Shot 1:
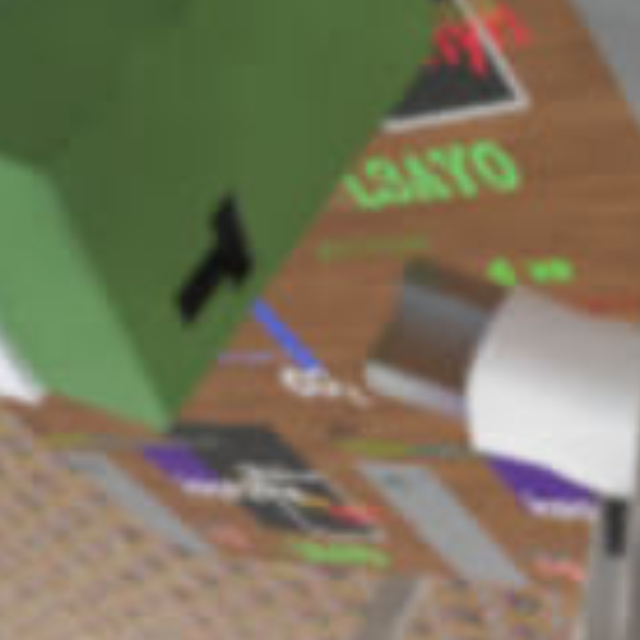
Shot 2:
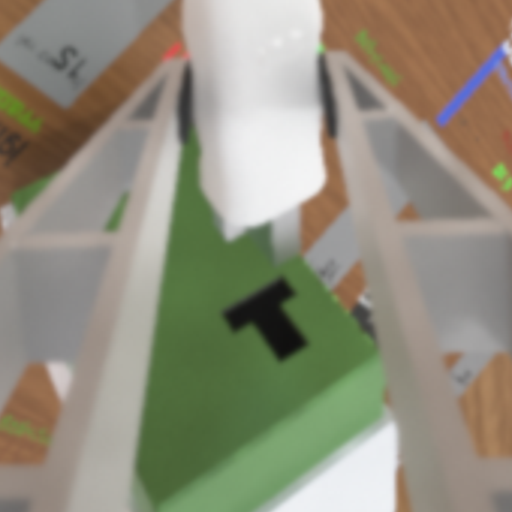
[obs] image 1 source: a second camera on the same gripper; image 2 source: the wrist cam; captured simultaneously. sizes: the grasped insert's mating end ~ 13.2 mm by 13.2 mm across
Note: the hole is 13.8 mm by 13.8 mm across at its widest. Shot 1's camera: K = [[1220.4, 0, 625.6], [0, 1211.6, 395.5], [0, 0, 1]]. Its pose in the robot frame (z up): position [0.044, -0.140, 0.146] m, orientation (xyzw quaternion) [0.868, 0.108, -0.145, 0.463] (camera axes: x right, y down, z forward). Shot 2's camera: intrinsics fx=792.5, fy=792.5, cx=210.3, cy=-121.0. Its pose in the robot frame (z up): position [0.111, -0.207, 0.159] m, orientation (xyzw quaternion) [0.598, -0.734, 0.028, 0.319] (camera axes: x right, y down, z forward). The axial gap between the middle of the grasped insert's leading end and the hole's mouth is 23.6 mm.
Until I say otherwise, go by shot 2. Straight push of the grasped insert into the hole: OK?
Yes. It's lined up and straight, so push it straight in.

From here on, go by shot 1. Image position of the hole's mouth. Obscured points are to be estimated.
(213, 270)

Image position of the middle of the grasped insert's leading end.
(391, 331)

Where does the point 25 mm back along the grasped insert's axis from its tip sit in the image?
(591, 400)

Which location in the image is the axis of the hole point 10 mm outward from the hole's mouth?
(288, 295)

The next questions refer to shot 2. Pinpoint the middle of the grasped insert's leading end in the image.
(266, 234)

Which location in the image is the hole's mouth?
(272, 322)

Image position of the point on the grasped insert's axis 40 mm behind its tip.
(253, 50)

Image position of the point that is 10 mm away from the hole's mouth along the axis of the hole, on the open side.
(270, 286)

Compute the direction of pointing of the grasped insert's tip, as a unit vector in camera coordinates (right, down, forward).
[0.08, 0.90, 0.44]

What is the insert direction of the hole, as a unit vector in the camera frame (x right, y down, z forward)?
[0.08, 0.90, 0.44]

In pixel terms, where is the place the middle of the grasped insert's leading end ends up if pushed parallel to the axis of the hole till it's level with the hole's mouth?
(272, 322)

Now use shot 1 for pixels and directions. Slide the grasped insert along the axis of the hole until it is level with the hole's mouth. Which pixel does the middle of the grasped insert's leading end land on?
(213, 270)
